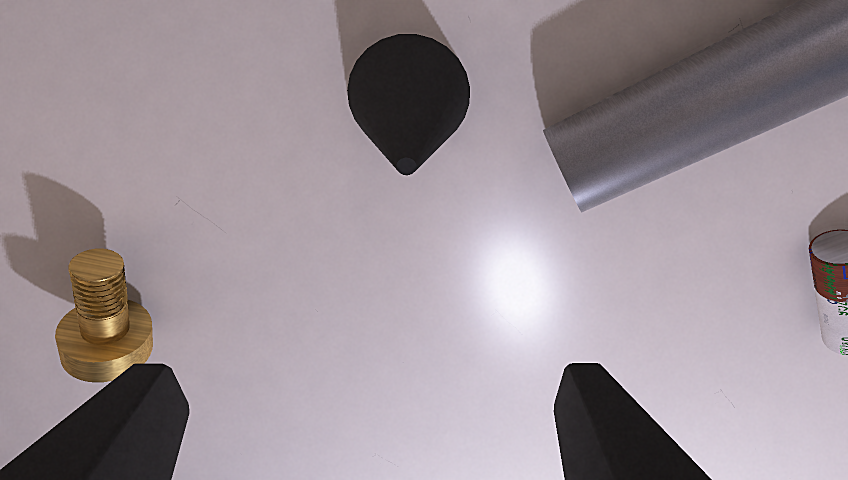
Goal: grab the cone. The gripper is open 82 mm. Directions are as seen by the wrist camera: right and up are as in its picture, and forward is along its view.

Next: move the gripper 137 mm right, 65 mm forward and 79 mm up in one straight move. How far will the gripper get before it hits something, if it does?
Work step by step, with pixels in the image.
Path of the gripper's tip: (370, 386) to (788, 102)
Height above the table: 112 mm to 13 mm
After 140 mm, a finger hits the solid steel rod at (604, 155).
Answer: About 140 mm
